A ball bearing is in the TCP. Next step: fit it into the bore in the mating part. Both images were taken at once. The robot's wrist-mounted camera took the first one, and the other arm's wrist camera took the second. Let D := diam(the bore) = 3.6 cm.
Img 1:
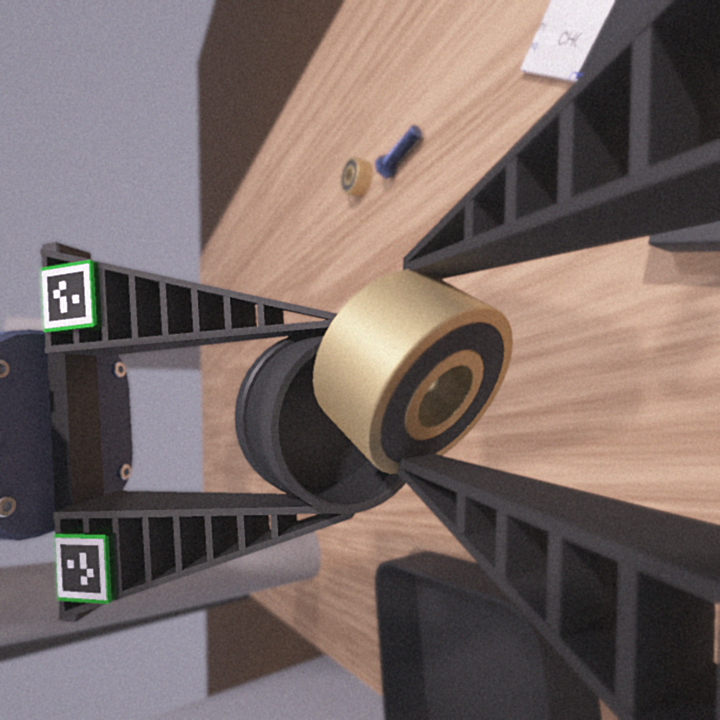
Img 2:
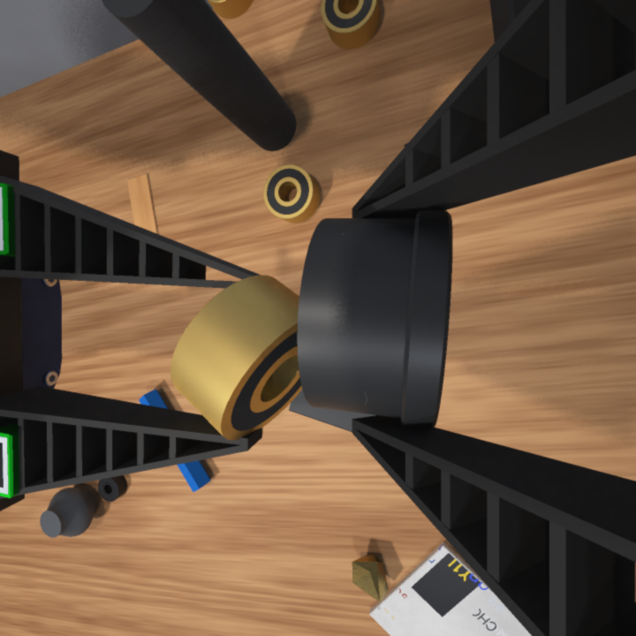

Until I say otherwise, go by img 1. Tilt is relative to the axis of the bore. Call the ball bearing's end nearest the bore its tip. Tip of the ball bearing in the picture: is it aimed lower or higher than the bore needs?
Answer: higher
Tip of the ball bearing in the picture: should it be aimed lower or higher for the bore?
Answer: lower
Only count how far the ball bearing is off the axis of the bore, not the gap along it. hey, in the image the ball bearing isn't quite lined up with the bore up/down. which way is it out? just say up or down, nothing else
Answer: up
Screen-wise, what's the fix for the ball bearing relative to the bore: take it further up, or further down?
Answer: Take it further down on the screen.
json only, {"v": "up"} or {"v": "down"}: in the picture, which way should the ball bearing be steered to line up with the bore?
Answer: {"v": "down"}
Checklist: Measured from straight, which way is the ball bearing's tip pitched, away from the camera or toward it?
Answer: The tip is pitched 16.3° toward the camera.
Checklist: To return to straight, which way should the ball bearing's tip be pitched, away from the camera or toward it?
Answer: The tip should be pitched 16.3° away from the camera.
